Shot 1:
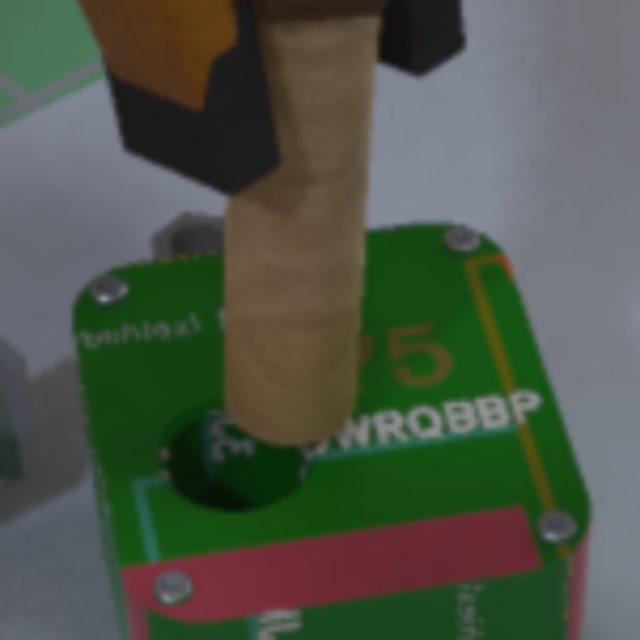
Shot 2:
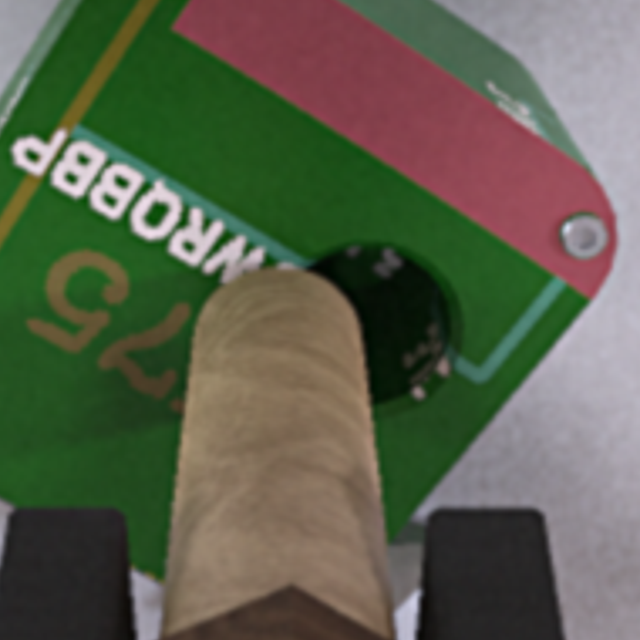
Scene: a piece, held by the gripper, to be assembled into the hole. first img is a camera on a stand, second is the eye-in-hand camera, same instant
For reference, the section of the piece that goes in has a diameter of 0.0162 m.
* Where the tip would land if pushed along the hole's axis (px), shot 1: (289, 419)
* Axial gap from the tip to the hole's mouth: 2 mm
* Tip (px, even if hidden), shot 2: (277, 337)
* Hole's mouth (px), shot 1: (236, 453)
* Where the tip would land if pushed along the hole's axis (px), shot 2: (276, 329)
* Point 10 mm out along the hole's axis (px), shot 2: (372, 379)
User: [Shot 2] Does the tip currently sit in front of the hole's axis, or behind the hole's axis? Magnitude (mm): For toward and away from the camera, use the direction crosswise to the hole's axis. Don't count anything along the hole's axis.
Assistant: In front, 2 mm
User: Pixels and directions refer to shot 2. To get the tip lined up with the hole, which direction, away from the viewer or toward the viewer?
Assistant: Away
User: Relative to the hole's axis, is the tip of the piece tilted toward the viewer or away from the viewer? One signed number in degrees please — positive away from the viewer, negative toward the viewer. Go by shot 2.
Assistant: 4
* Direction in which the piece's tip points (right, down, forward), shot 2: [0.00, -0.54, 0.84]
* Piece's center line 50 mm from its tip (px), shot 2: (277, 608)
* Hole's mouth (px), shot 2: (364, 333)
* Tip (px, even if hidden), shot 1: (289, 408)
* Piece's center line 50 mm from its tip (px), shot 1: (300, 81)
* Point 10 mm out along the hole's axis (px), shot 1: (232, 394)
